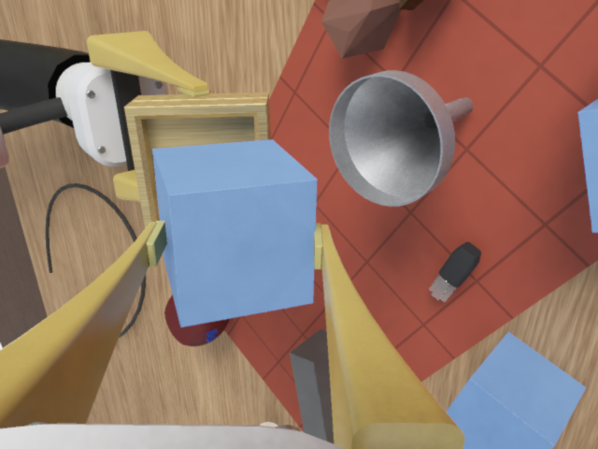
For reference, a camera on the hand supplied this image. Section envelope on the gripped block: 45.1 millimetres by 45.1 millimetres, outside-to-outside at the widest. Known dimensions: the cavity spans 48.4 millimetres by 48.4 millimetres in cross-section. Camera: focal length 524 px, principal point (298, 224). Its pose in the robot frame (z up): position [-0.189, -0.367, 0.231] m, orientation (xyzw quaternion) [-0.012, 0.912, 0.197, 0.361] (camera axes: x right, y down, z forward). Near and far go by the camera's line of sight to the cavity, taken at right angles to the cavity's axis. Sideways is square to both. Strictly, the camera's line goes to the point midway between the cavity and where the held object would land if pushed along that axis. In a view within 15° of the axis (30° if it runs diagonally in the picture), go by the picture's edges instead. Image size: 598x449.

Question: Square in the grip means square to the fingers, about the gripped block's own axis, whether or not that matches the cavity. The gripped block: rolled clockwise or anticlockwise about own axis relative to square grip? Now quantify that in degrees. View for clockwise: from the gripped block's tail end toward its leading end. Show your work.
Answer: Across its leading end, its midline runs from (158, 206) to (272, 193)
Square in the fingers, that would run from (158, 206) to (272, 194)
So it's rolled about 0°
Answer: 0 degrees
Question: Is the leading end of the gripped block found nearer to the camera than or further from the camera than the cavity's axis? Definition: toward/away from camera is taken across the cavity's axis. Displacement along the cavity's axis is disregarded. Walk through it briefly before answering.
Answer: Leading end at (217, 200), cavity at (202, 172)
Gap along the axis ≈ 31.4 mm
Pushed straight in, it lands at (226, 172)
Its miss has a component of 9.5 px nearer to the camera
Scale that way ≈ 2.09 px/mm
Offset = 9.5 / 2.09 = 4.5 mm
Answer: nearer
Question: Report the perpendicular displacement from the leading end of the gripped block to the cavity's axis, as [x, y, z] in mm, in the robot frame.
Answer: [8.0, -1.2, 7.2]
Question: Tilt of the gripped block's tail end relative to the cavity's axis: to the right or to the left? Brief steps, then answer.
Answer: Leading end at (217, 200)
30 mm back along its center line: (235, 231)
If it were straight, that would be at (205, 234)
The difference has a component of 26.0 px to the right
At about 2.95 px/mm, that's 26.0 / 2.95 = 8.8 mm
Its tail end leans asin(8.8 / 30) = 17° that way, so its leading end points to the left
Answer: right
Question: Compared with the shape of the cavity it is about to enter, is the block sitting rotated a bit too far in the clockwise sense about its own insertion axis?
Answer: Yes
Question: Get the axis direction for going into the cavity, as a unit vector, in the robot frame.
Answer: [0.66, -0.07, -0.74]
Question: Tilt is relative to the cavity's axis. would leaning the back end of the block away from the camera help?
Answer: yes
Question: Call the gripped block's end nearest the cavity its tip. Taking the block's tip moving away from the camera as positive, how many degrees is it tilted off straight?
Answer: 9°
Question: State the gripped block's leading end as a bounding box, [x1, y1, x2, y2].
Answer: [152, 139, 272, 259]
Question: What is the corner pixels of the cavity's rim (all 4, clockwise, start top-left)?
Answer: (139, 120), (253, 117), (259, 220), (156, 223)
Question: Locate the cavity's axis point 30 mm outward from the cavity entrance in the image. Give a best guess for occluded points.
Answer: (190, 199)
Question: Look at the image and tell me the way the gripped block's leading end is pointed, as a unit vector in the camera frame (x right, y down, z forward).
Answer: [-0.33, -0.40, 0.86]
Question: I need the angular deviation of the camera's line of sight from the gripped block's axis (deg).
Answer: 24
